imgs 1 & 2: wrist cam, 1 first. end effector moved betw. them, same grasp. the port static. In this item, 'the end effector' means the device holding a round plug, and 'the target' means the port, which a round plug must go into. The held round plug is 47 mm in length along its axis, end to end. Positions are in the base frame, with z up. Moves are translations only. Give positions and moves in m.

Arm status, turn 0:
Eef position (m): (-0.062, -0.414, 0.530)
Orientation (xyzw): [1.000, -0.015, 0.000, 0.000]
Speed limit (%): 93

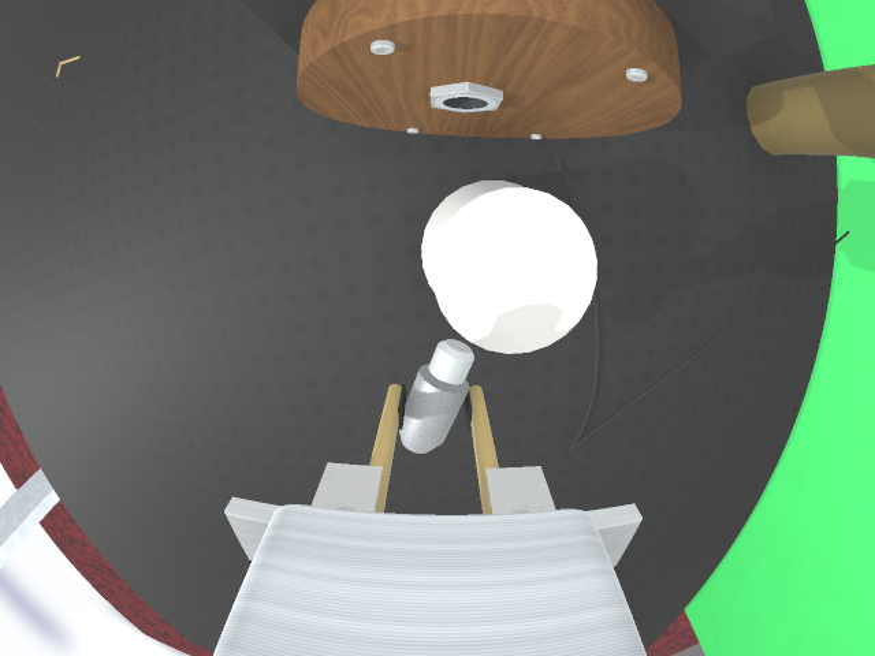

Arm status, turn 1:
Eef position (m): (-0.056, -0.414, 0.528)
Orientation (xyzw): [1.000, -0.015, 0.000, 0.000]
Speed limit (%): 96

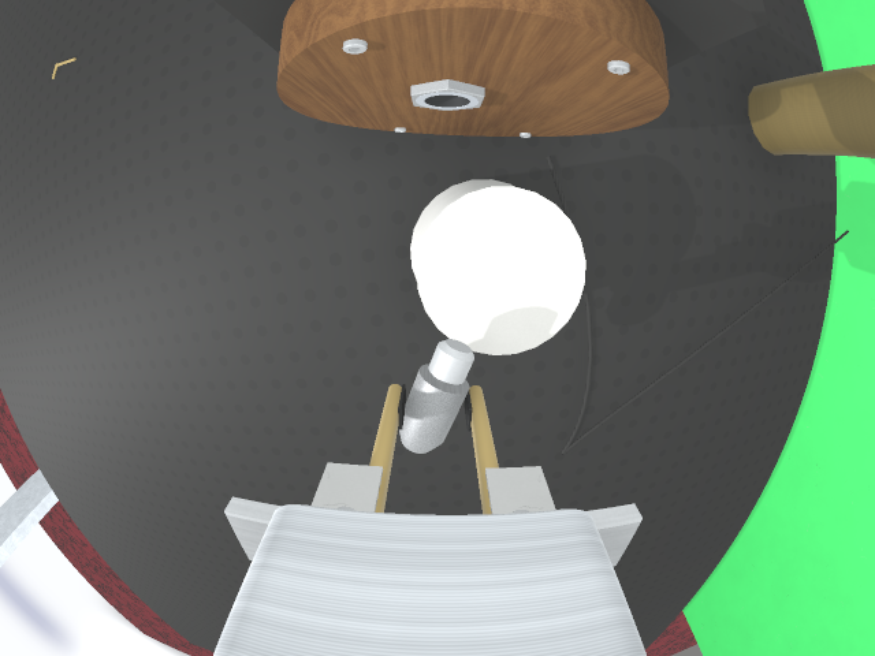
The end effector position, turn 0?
(-0.062, -0.414, 0.530)

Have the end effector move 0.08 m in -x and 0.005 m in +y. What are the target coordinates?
(-0.136, -0.409, 0.528)
